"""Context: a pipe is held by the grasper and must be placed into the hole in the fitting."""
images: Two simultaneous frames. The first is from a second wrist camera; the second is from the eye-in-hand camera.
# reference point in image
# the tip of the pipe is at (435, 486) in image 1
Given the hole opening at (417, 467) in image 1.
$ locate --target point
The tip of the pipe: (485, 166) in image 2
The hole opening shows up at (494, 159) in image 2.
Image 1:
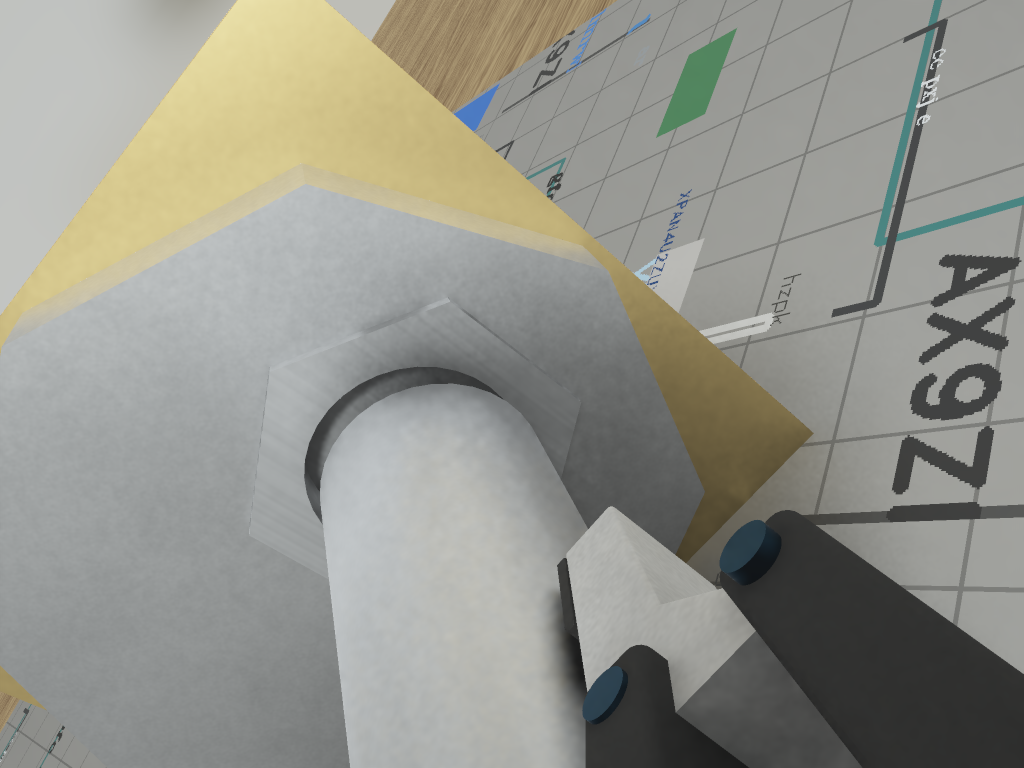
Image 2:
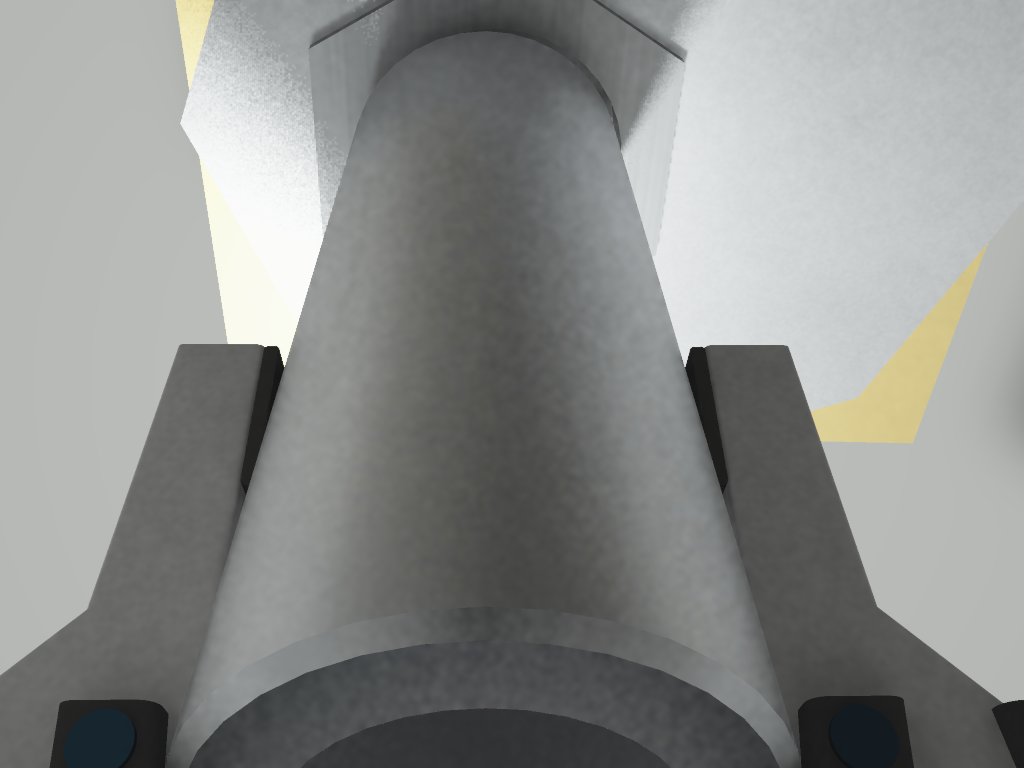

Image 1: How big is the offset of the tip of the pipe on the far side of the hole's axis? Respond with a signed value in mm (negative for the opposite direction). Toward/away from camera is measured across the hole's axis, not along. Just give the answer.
0.6
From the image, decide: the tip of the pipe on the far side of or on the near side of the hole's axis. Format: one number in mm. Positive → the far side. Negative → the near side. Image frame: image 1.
0.6
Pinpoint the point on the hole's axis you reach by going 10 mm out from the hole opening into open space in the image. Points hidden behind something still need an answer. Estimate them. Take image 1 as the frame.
(426, 498)
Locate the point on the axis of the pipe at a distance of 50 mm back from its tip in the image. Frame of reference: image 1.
(503, 698)
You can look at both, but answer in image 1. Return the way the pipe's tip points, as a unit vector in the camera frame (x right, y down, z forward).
[-0.23, -0.42, 0.88]
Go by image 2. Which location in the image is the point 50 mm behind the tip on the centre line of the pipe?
(485, 363)
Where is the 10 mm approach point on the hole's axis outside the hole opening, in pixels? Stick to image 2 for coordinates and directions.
(494, 187)
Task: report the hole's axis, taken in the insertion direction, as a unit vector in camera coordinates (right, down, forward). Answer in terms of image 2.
[-0.01, -0.58, 0.81]
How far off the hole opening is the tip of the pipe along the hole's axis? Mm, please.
6.5 mm
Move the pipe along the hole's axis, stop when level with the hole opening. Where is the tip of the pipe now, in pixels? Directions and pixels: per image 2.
(485, 148)
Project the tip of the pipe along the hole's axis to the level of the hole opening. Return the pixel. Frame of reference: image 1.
(429, 467)
